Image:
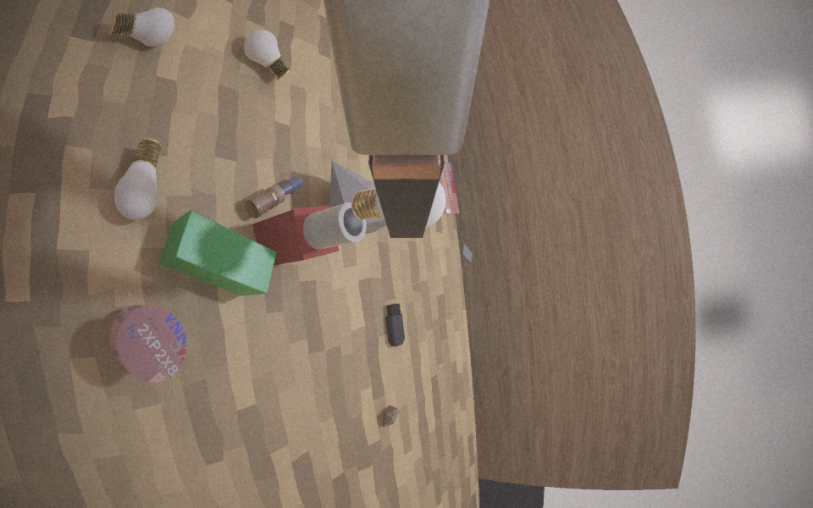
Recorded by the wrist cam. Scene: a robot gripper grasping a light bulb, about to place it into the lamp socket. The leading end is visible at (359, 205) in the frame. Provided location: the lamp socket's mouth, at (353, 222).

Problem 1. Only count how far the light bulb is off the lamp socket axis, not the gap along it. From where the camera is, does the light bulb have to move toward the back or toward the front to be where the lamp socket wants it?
back

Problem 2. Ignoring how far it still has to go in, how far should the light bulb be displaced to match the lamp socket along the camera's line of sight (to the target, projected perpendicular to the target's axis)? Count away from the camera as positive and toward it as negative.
+16.1 mm

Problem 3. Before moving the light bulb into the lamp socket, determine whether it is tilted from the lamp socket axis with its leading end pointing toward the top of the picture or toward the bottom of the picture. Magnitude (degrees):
8 degrees up
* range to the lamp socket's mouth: 22.5 cm
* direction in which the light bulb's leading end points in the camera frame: [-0.87, 0.00, 0.49]
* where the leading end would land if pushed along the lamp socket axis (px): (332, 212)
